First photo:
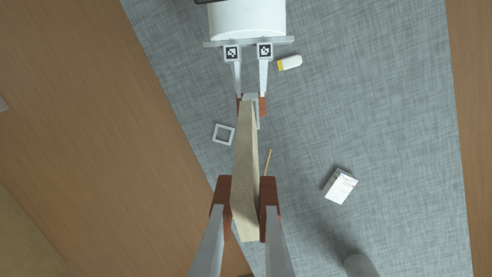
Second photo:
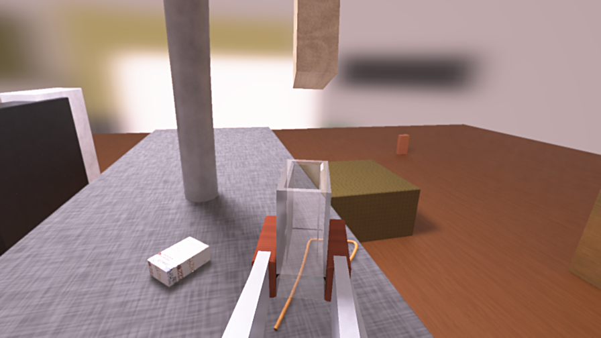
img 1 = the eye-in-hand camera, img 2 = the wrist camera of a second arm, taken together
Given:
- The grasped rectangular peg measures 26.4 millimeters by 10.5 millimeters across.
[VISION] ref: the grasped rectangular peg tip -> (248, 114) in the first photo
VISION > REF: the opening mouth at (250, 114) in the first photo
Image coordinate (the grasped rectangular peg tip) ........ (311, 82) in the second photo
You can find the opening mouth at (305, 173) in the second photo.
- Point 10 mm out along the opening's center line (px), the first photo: (250, 116)
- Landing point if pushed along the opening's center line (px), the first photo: (249, 107)

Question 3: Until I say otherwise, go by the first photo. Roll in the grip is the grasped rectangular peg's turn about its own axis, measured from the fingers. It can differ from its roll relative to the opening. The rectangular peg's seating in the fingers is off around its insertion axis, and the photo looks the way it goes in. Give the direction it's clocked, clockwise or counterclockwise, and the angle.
counterclockwise, 11°

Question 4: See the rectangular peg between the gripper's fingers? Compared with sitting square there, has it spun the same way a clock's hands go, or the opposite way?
It has spun the opposite way to a clock's hands, by 11°.
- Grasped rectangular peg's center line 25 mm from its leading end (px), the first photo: (248, 127)
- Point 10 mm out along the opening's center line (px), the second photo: (306, 146)
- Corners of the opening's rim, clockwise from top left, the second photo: (294, 161), (320, 162), (321, 188), (287, 186)
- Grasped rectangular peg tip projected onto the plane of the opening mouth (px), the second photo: (307, 181)

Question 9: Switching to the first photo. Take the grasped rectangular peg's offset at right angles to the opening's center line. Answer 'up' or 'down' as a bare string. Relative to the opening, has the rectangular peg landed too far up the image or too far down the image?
up
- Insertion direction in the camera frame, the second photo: [-0.03, 0.95, 0.32]

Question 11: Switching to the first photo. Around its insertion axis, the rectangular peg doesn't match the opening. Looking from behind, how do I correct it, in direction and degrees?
Clockwise by 7°

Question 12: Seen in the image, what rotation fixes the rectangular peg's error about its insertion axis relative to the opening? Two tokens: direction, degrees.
clockwise 7
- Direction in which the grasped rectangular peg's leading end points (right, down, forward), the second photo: [-0.02, 0.99, 0.12]

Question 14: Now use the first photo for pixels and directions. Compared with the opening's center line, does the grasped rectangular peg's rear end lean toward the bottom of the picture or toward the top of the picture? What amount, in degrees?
12 degrees down

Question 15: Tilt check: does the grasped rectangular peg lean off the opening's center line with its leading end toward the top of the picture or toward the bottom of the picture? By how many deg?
12 degrees up
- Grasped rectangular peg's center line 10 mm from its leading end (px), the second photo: (312, 47)

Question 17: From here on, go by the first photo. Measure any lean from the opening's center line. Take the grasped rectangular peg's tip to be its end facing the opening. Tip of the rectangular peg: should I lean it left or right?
Right.

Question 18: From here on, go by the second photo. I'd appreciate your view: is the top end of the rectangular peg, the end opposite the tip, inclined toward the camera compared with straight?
No

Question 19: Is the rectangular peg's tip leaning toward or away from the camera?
It's leaning toward the camera.
